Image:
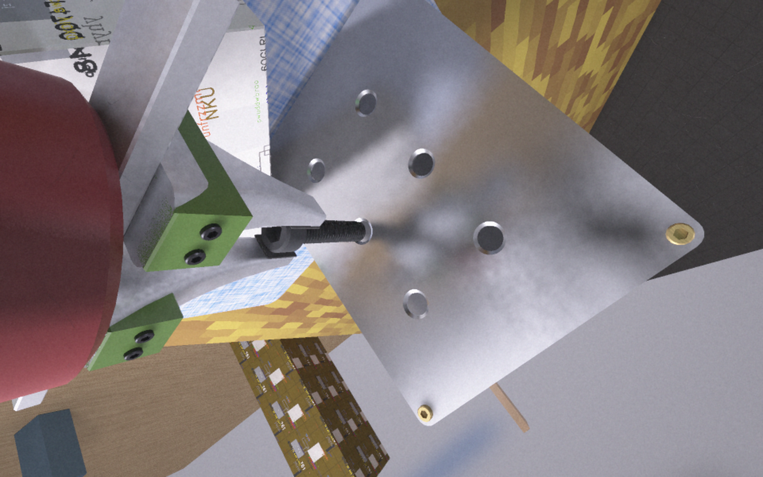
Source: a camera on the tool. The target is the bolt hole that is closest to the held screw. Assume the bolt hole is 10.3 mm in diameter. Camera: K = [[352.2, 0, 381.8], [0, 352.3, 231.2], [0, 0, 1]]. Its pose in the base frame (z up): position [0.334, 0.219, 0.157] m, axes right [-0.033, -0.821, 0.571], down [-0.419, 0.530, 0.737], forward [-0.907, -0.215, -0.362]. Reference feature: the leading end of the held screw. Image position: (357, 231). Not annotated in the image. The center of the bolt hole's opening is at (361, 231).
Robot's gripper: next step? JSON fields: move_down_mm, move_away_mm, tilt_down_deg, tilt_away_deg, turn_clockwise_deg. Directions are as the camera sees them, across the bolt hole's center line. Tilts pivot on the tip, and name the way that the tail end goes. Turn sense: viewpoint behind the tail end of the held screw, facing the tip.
{"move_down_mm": 0.0, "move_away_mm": 0.0, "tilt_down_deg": 0, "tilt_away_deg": 0, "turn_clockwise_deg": 0}
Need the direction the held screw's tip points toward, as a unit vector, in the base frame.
[-0.78, -0.62, 0.00]
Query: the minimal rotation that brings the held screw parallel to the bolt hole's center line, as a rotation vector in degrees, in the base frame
[0, 0, 0]
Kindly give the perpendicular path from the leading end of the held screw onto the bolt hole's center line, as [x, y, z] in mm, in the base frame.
[0.0, 0.0, 0.0]
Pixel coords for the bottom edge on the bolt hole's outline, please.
(361, 241)
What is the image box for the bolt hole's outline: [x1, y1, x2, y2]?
[352, 220, 370, 241]
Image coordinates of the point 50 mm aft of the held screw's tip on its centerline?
(275, 231)
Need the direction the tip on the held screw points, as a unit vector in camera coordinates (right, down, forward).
[0.54, 0.00, 0.84]
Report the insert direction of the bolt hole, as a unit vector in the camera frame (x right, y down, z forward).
[0.54, 0.00, 0.84]
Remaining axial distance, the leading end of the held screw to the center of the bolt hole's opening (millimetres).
2.8 mm
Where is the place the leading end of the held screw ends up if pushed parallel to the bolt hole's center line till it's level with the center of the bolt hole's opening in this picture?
(361, 231)
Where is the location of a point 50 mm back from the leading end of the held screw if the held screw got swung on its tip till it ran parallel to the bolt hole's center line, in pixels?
(275, 231)
